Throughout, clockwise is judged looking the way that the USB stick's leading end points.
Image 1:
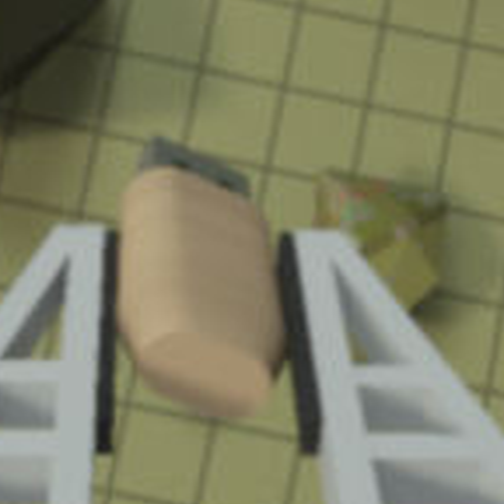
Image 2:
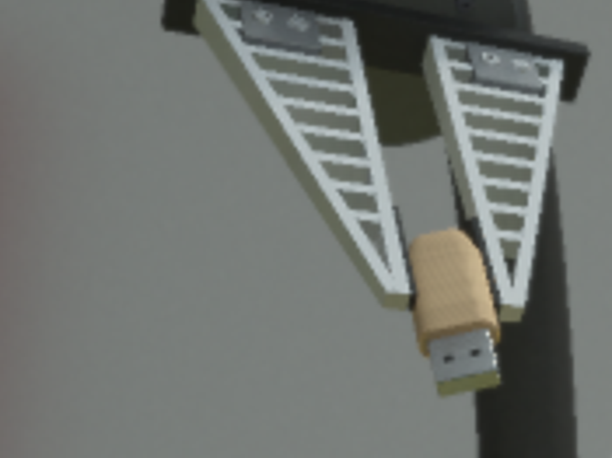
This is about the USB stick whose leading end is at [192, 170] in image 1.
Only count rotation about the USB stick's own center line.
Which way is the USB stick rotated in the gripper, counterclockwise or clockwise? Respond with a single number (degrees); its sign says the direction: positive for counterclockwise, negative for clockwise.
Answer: -25
